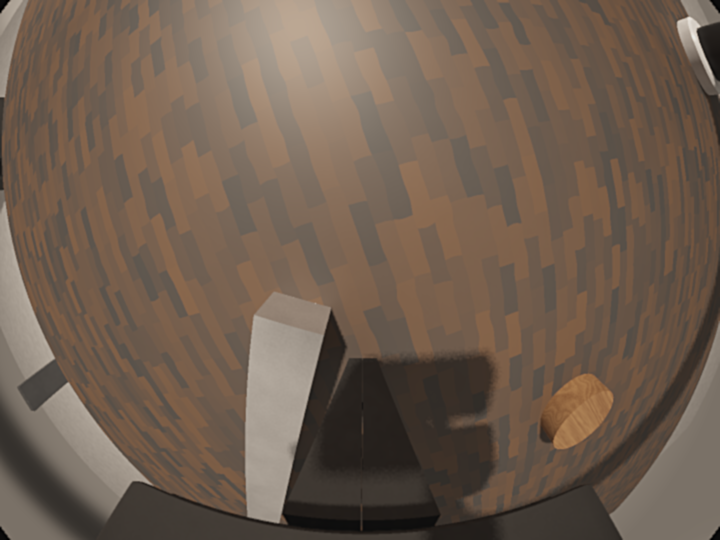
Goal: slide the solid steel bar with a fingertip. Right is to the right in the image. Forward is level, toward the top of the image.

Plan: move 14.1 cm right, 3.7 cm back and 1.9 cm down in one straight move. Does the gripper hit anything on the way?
Yes.
